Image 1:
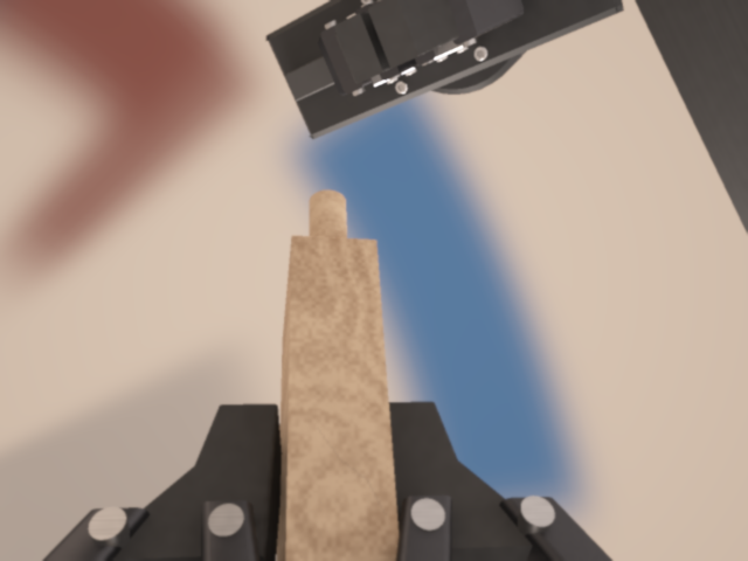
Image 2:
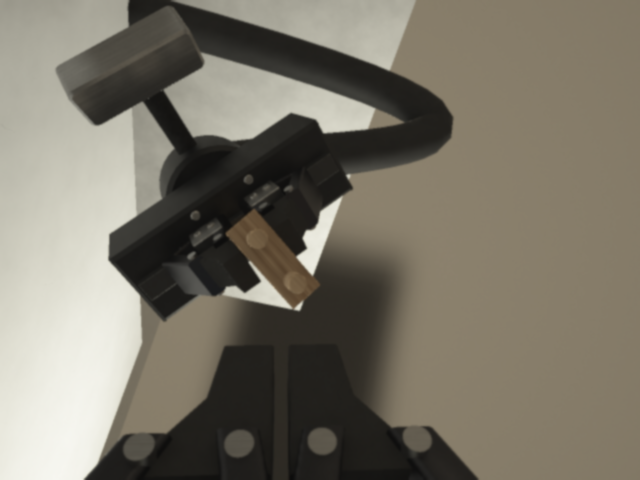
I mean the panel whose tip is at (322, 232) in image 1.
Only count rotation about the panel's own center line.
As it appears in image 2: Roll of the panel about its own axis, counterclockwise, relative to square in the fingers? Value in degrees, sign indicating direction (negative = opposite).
+6
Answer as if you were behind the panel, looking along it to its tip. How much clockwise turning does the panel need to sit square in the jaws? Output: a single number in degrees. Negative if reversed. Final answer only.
-6
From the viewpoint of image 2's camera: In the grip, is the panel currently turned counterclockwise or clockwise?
Counterclockwise
